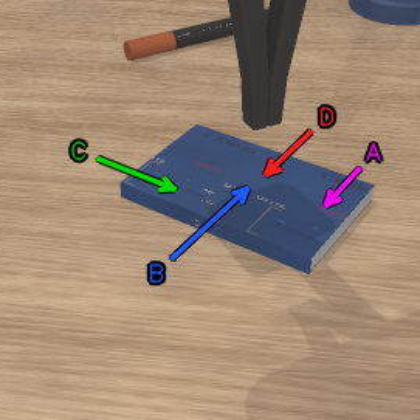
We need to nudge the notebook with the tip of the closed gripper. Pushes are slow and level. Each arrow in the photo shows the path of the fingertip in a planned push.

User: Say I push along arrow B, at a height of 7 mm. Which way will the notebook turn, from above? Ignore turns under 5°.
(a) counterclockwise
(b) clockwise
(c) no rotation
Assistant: c
